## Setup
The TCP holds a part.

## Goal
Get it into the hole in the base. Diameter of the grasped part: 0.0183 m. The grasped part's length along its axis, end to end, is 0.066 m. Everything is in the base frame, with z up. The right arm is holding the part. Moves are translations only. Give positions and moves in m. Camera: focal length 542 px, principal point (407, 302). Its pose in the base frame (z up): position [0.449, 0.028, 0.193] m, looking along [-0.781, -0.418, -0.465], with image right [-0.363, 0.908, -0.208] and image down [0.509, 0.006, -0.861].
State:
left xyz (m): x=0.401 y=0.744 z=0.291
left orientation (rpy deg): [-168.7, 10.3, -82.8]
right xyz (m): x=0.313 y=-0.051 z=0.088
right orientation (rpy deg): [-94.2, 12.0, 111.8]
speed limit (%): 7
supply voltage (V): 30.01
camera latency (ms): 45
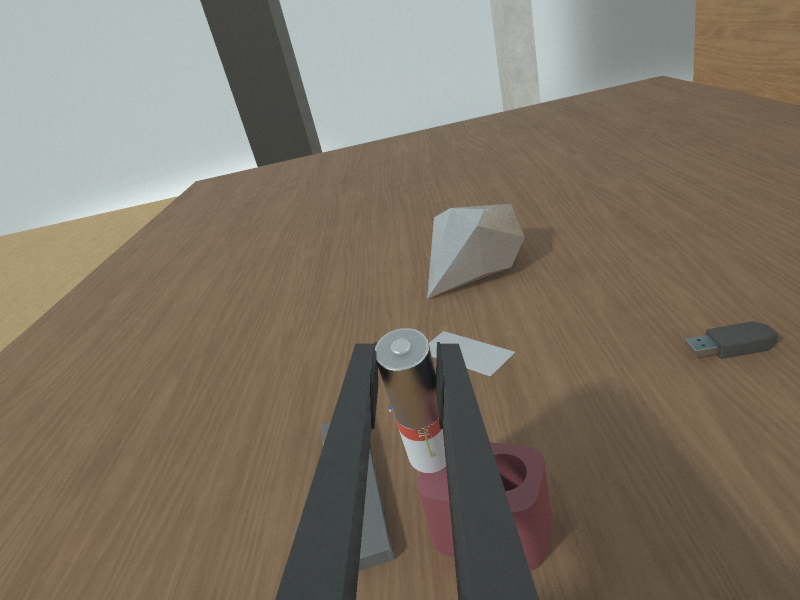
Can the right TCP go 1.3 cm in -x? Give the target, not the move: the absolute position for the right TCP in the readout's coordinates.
x=0.300 y=-0.051 z=0.088
